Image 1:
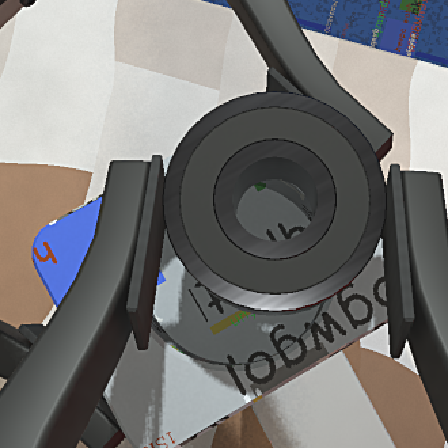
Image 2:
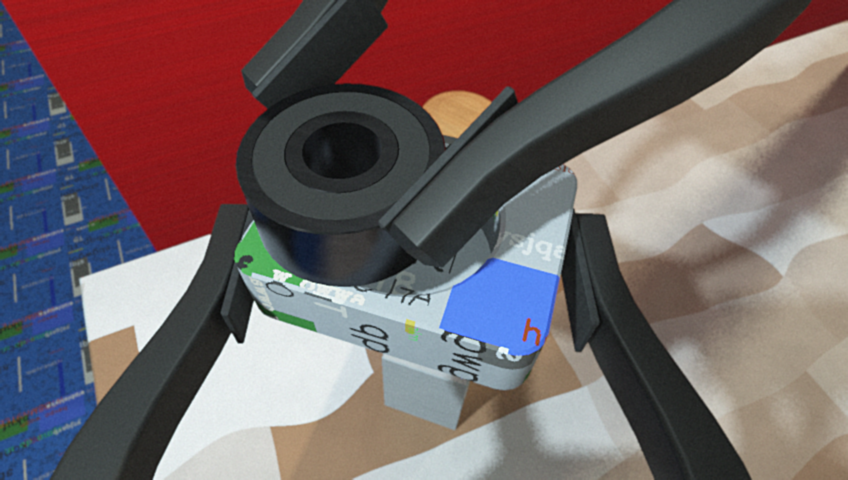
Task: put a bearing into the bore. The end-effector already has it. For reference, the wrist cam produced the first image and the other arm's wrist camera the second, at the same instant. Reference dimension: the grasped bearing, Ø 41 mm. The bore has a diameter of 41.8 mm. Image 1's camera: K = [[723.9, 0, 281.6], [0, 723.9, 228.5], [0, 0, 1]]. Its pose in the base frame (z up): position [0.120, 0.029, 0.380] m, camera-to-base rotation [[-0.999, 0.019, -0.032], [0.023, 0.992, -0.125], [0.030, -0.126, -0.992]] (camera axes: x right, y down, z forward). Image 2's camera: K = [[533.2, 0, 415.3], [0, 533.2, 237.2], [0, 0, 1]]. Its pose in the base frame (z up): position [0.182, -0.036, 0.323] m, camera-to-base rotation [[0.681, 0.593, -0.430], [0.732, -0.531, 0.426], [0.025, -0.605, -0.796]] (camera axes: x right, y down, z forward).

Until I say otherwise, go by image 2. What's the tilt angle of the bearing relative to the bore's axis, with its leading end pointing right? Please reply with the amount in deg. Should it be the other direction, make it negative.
0

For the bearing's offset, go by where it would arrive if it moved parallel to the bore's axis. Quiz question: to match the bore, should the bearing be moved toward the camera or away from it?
Toward it
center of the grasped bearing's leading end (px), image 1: (274, 216)
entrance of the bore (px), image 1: (231, 262)
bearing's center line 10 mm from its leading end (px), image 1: (274, 207)
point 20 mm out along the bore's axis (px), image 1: (225, 249)
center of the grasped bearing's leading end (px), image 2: (350, 207)
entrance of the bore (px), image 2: (408, 211)
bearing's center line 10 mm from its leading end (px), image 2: (346, 177)
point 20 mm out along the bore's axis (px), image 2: (407, 147)
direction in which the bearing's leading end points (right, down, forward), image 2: [-0.01, 0.58, 0.81]
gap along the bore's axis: 0.9 mm
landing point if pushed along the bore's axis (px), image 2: (350, 210)
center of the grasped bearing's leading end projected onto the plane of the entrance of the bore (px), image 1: (274, 216)

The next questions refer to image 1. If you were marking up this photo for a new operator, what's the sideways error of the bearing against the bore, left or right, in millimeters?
Right, 8.7 mm

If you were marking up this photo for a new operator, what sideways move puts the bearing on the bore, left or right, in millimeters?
Left, 8.7 mm
